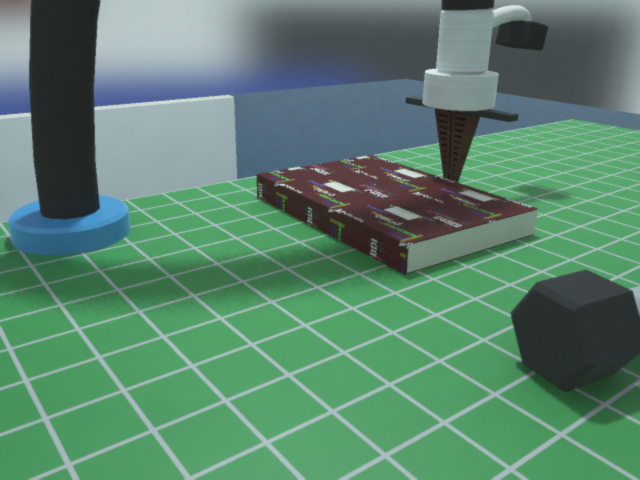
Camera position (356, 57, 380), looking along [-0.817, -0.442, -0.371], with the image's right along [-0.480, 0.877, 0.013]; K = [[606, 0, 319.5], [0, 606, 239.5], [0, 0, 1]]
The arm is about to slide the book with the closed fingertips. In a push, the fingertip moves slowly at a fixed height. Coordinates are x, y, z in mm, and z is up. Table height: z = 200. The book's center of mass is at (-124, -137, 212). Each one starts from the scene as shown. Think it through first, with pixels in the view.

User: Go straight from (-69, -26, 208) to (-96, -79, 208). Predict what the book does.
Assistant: Center of mass: (385, 202)
Path: (494, 251) to (436, 227)
The line of the push goes through the center of mass.
That leaves almost no lever to turn it.
Answer: It slides along with almost no turn.

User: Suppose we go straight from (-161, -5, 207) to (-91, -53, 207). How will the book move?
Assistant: Center of mass: (385, 202)
Path: (545, 221) to (465, 236)
Looking along the push, its line passes 88 mm left of the center of mass.
Pushing on the left turns it clockwise.
Answer: It slides, and turns clockwise by about 25° (seen from above).

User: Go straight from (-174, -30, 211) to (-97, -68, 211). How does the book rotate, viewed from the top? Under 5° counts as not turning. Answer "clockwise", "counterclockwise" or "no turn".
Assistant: Center of mass: (385, 202)
Path: (519, 207) to (450, 225)
Looking along the push, its line passes 73 mm left of the center of mass.
Pushing on the left turns it clockwise.
Answer: clockwise

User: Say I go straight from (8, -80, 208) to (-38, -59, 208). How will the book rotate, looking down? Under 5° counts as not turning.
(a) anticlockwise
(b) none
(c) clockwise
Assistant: Center of mass: (385, 202)
Path: (385, 273) to (437, 256)
Looking along the push, its line passes 107 mm right of the center of mass.
Pushing on the right turns it counterclockwise.
Answer: a

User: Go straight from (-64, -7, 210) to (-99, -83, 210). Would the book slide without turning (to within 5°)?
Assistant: Center of mass: (385, 202)
Path: (519, 255) to (433, 222)
Looking along the push, its line passes 1 mm left of the center of mass.
That leaves almost no lever to turn it.
Answer: Yes.
